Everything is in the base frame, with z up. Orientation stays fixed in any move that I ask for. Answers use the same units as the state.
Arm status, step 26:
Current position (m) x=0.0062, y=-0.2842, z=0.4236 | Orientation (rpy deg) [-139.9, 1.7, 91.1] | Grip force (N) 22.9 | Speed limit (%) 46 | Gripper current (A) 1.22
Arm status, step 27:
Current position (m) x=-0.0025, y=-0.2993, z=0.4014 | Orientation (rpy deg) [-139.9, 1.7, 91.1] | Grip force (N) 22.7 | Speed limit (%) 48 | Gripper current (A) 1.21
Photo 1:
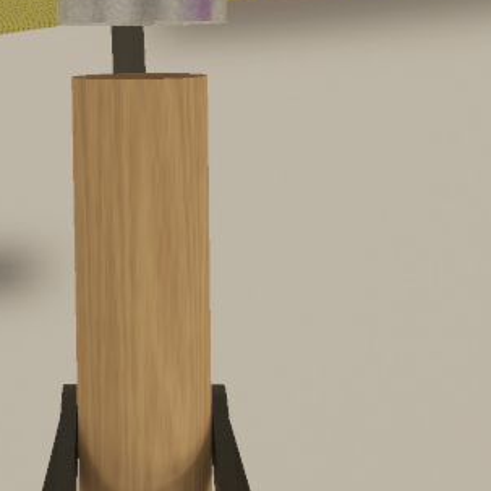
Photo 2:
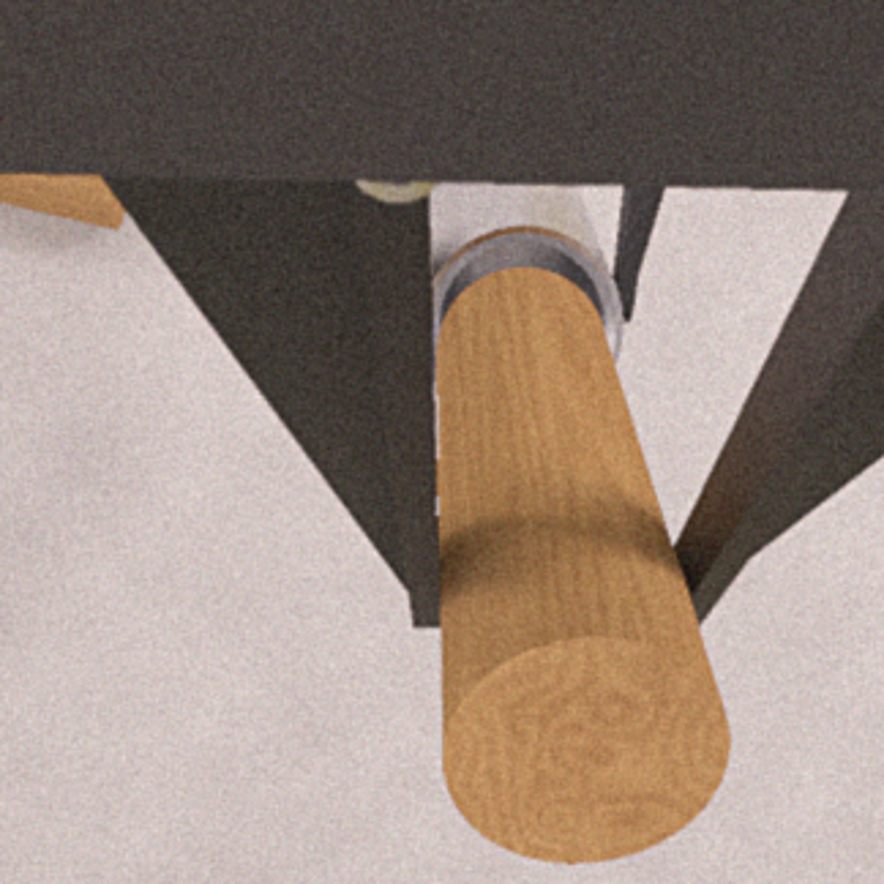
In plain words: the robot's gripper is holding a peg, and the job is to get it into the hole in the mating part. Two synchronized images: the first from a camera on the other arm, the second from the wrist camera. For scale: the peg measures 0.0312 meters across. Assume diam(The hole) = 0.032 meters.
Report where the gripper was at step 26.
x=0.0062, y=-0.2842, z=0.4236
